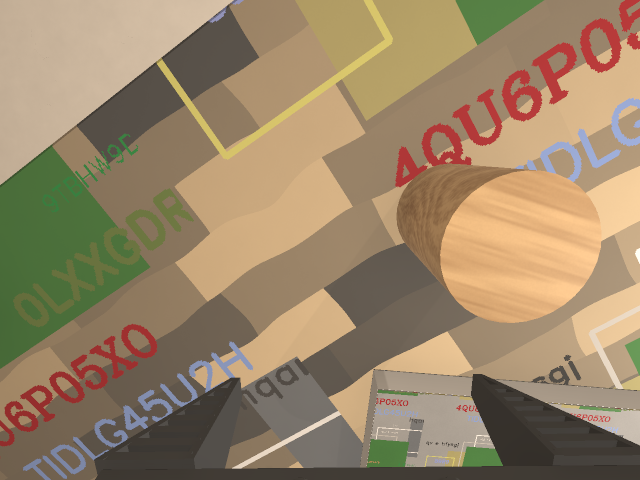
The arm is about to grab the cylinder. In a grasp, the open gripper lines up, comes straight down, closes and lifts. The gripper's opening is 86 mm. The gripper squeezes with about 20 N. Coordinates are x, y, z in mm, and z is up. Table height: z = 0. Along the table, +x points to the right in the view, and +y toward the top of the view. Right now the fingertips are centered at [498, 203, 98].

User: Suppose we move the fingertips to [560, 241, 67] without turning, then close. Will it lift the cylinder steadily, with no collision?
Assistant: Yes

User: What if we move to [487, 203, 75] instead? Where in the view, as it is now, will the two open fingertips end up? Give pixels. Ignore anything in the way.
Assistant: [229, 353] and [425, 350]

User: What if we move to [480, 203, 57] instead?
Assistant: [224, 331] and [399, 328]
